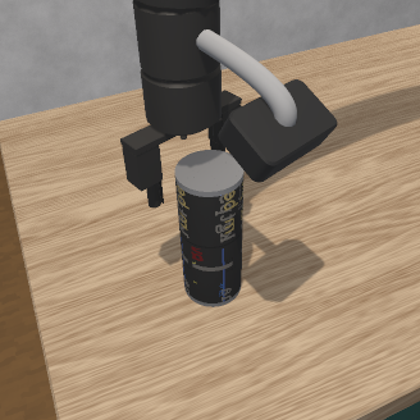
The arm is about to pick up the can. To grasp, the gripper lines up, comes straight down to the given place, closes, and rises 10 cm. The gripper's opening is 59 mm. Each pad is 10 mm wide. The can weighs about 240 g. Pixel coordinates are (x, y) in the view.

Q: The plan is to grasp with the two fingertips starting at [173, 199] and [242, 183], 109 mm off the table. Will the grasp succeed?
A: Yes
